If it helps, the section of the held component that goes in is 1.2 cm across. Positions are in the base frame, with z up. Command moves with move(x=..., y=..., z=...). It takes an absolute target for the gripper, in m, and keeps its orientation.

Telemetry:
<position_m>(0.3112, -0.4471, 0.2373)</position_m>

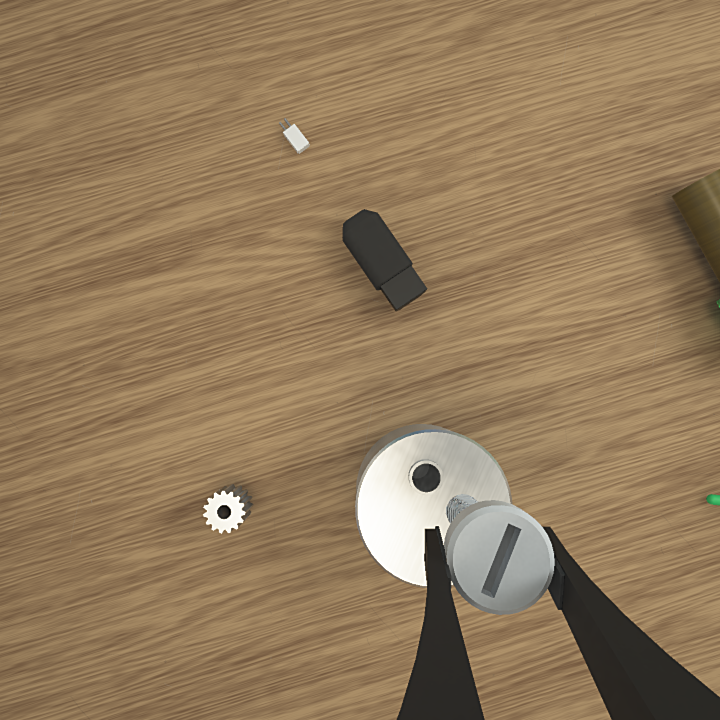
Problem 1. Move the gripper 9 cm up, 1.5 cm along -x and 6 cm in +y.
move(x=0.2962, y=-0.3871, z=0.3273)
